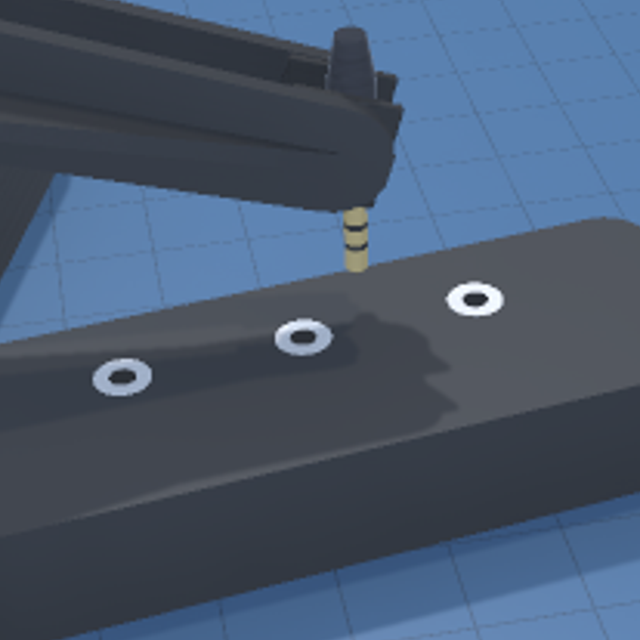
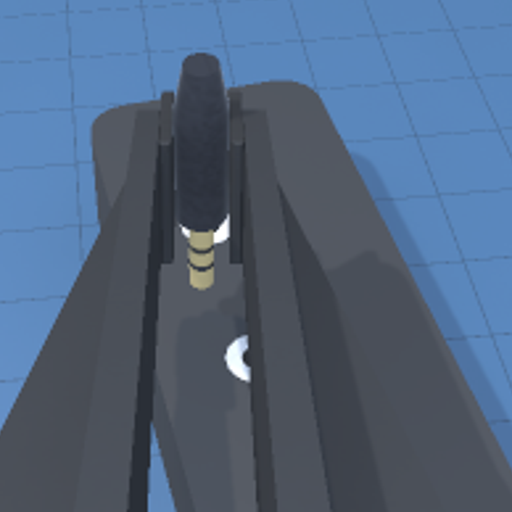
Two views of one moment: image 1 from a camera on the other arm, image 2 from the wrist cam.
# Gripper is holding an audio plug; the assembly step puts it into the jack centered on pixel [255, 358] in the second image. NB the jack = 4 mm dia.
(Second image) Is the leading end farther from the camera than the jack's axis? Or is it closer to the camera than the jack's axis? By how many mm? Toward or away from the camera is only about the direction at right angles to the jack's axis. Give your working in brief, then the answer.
The second image: leading end at x=201, y=282, jack at x=255, y=358
The first image: leading end at x=356, y=268, jack at x=303, y=337
Let g be the gap along the axis, d the offset away from the second image's camera, and s the offset to the right in the second image
s ≈ -8.0 mm
In the second image it looks 10.3 mm out along the axis: 0.61 g + 0.79 d + 0.03 s = 10.3
In the first image it looks 9.9 mm out along the axis: 0.8 g - 0.01 d - 0.6 s = 9.9
Solving: g = 6.5 mm, d = 8.3 mm
Final answer: 8.3 mm farther
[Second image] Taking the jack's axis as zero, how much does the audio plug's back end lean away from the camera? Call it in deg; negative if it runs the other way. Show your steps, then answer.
If it were straight, the audio plug would be seen about 41° from end-on
It's seen about 41° from end-on
Its back end leans 41 - 41 = 0°
Final answer: 0
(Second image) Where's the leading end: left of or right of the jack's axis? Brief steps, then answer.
Leading end at x=201, y=282, jack at x=255, y=358
Gap along the axis ≈ 6.5 mm
Pushed straight in, it lands at x=201, y=311
Its miss has a component of 55.1 px left
Scale that way ≈ 6.92 px/mm
Offset = 55.1 / 6.92 = 8.0 mm
Final answer: Left
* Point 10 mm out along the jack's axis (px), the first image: x=300, y=282
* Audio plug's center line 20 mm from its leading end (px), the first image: x=353, y=154
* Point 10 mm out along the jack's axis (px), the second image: x=258, y=312
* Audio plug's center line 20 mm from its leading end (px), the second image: x=201, y=181
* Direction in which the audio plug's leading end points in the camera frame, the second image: [0.01, 0.73, 0.69]
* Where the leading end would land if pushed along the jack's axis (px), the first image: x=357, y=303
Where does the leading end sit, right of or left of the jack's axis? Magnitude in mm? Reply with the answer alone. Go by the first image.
8.3 mm right
